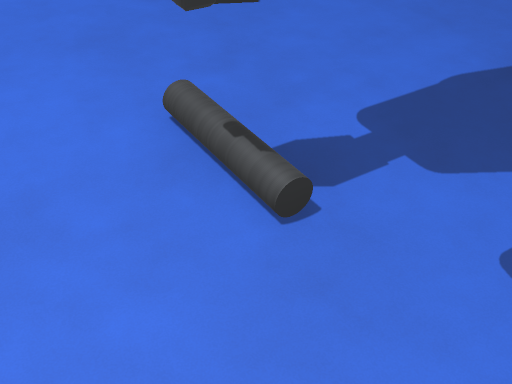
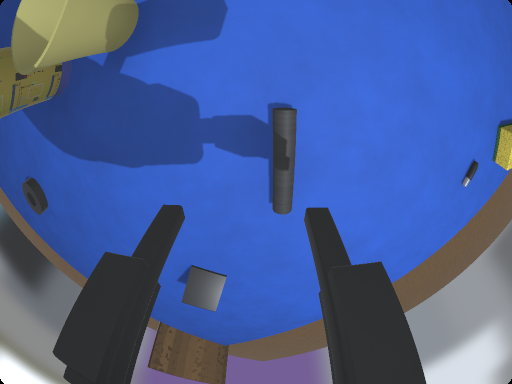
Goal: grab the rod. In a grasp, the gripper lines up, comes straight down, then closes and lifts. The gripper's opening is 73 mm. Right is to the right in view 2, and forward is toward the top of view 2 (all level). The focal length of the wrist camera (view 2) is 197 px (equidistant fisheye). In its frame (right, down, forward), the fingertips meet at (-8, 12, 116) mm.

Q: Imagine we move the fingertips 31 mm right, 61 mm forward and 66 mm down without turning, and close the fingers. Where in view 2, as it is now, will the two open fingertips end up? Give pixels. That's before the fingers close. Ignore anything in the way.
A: (241, 95) and (332, 99)

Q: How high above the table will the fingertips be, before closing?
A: 7 mm

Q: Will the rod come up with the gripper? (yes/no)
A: no

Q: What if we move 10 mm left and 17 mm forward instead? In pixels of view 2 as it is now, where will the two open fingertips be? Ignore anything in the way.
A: (163, 186) and (290, 187)

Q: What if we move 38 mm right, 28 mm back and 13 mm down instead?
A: (248, 232) and (343, 231)

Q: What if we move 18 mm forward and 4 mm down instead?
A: (181, 181) and (307, 182)

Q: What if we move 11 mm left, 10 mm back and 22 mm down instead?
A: (183, 203) and (281, 205)
